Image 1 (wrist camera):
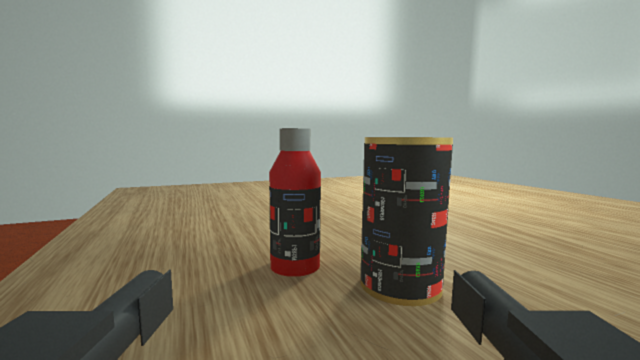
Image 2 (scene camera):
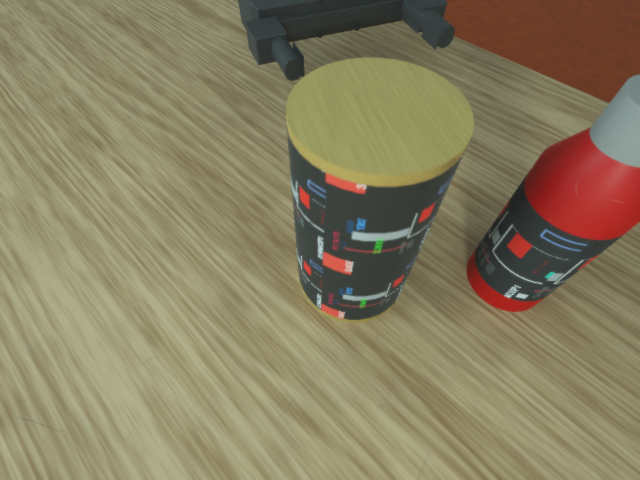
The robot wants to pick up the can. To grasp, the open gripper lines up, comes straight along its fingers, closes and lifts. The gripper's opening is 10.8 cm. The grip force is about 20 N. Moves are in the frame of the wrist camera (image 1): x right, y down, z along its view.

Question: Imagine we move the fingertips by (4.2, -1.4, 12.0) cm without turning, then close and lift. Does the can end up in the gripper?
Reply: No

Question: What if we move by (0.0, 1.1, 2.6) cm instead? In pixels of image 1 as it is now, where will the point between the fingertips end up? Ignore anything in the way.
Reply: (314, 294)

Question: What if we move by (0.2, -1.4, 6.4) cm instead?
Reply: (319, 226)

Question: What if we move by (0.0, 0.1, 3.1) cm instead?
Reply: (314, 269)

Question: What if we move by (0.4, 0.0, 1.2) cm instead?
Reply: (322, 279)

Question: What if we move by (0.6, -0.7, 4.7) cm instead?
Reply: (325, 244)

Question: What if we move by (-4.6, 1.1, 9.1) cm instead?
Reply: (248, 257)

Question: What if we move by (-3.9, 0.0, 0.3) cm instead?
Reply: (214, 287)
